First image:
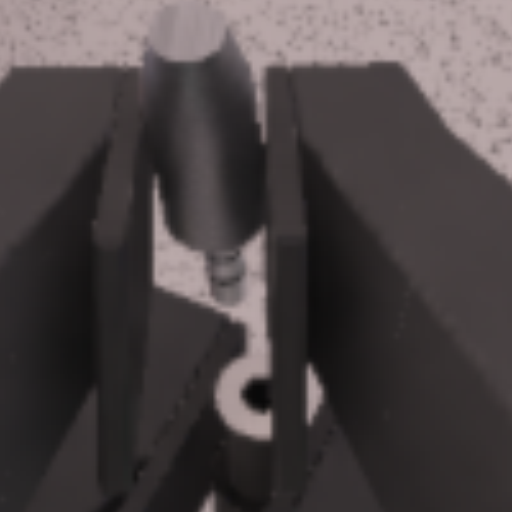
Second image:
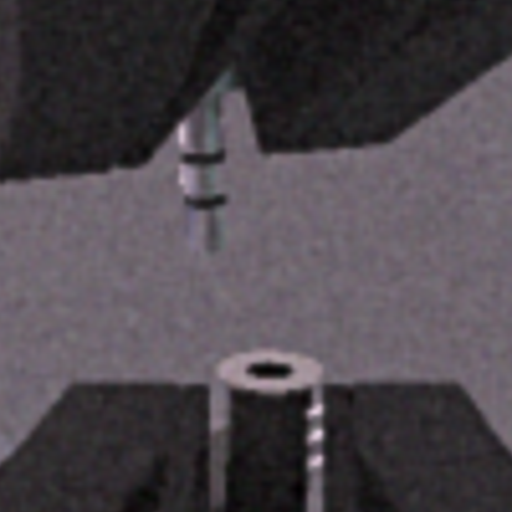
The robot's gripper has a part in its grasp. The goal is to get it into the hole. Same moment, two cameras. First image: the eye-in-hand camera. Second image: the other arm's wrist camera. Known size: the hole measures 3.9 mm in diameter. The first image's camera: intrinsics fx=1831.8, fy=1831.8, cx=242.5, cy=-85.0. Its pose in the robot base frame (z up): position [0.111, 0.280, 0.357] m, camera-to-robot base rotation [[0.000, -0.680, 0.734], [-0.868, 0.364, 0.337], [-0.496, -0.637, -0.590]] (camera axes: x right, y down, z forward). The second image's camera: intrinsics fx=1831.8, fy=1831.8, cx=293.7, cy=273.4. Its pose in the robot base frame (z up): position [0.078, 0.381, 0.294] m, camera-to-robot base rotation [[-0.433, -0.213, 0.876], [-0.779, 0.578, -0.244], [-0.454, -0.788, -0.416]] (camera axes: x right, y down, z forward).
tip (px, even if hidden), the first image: [229, 292]
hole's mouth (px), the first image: [262, 394]
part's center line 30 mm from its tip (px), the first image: [197, 95]
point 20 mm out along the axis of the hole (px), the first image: [263, 280]
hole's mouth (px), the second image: [270, 371]
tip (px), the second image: [209, 252]
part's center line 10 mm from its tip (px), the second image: [202, 131]
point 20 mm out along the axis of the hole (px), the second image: [275, 124]
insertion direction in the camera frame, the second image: [-0.03, 0.95, 0.31]
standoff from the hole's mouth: 8.5 mm
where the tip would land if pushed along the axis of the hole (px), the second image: [208, 352]
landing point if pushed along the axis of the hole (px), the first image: [230, 339]
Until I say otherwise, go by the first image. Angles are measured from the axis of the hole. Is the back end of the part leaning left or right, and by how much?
Left, 4°
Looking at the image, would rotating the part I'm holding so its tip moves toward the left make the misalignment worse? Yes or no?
No
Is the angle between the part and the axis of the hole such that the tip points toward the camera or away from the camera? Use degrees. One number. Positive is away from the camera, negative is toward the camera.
0
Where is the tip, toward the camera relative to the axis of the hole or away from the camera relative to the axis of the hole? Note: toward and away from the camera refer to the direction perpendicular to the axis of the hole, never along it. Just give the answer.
away
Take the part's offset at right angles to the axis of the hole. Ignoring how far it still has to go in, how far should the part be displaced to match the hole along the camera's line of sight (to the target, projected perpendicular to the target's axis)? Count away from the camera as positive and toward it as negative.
-5.6 mm
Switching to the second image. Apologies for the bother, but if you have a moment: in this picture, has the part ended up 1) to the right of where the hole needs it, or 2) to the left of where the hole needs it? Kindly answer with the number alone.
2
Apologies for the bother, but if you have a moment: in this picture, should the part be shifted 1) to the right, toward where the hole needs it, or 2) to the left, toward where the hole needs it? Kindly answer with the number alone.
1
